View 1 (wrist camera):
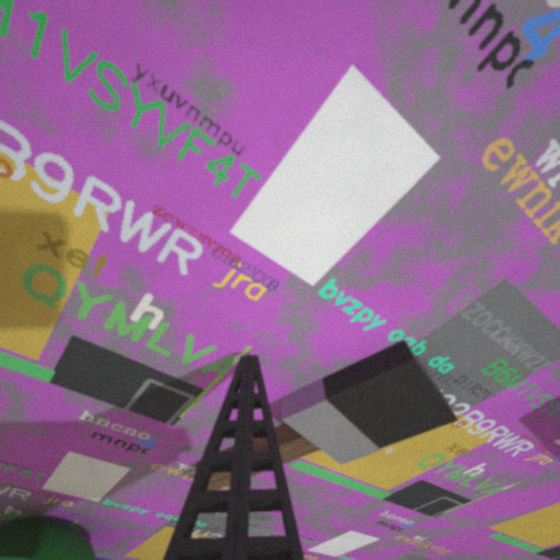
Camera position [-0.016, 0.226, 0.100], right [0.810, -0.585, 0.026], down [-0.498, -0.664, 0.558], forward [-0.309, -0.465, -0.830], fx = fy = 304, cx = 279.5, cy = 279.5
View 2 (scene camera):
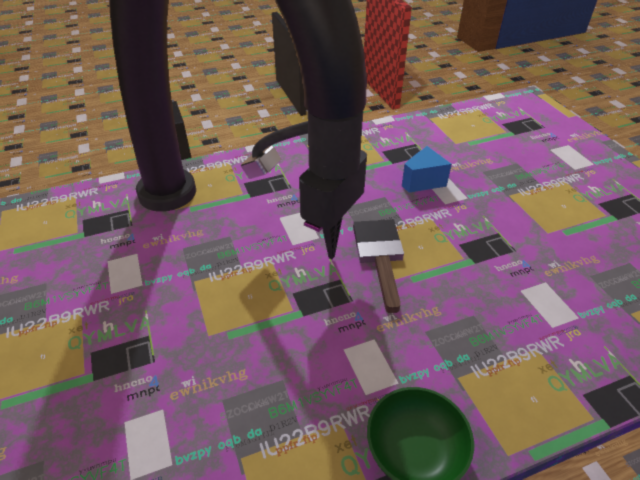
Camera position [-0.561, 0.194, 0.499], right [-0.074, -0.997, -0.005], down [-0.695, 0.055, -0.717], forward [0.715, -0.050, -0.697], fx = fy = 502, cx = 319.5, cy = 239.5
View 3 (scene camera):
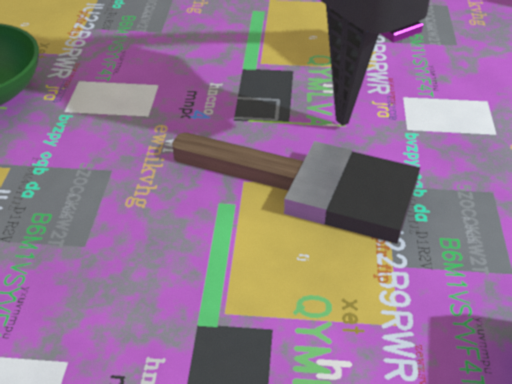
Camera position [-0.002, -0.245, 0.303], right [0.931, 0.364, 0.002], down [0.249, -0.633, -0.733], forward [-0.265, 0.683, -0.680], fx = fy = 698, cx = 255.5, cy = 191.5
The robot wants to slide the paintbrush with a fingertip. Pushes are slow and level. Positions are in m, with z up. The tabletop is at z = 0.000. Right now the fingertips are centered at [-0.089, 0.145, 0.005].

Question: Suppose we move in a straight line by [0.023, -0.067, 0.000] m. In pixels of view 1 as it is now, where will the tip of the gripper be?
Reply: [361, 408]

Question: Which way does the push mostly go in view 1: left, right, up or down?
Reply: right

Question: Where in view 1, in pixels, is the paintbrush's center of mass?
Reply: [326, 426]

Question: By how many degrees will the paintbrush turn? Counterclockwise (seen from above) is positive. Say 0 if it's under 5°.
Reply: -23

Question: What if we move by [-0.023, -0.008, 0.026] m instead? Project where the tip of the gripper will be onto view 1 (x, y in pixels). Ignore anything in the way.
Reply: [216, 439]

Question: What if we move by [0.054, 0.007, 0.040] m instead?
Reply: [374, 375]
